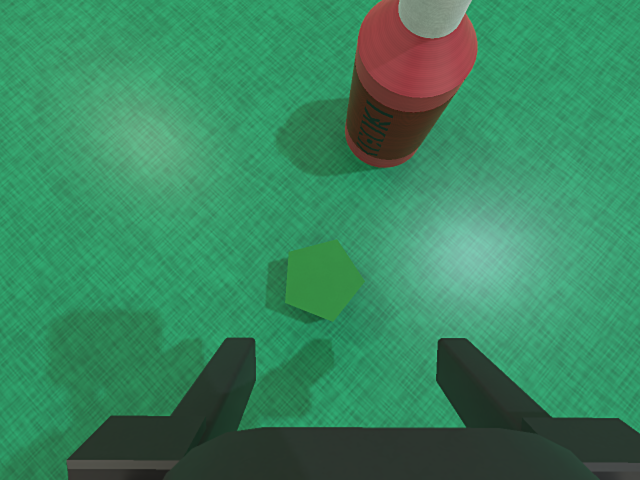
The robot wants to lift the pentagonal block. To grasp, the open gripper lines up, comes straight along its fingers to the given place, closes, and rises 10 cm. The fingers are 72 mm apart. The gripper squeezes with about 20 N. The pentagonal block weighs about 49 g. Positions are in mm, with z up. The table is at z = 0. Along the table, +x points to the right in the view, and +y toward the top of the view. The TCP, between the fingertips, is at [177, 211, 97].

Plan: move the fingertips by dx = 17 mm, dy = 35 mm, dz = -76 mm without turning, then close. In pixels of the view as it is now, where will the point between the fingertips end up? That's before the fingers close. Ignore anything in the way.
[363, 278]

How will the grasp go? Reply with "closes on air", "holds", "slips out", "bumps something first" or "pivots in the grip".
bumps something first
